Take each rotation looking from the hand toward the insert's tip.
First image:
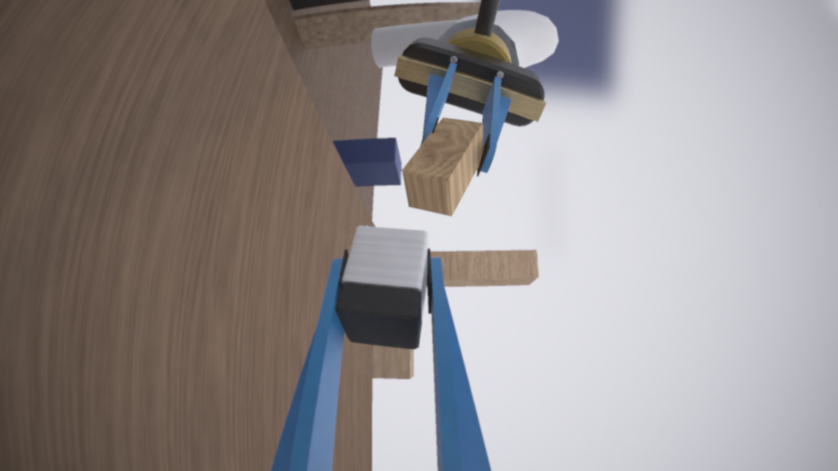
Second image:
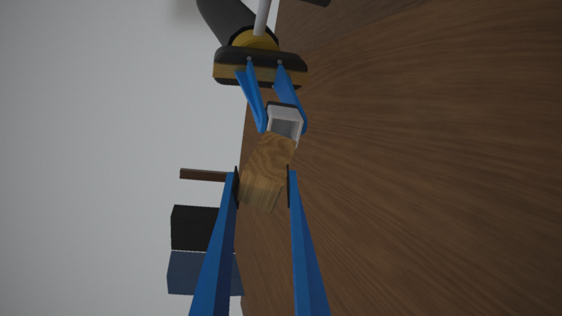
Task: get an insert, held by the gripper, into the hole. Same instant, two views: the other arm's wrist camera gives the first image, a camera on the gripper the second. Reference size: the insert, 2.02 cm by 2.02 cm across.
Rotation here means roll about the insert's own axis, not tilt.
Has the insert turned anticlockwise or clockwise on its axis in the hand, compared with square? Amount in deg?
Clockwise, 19°
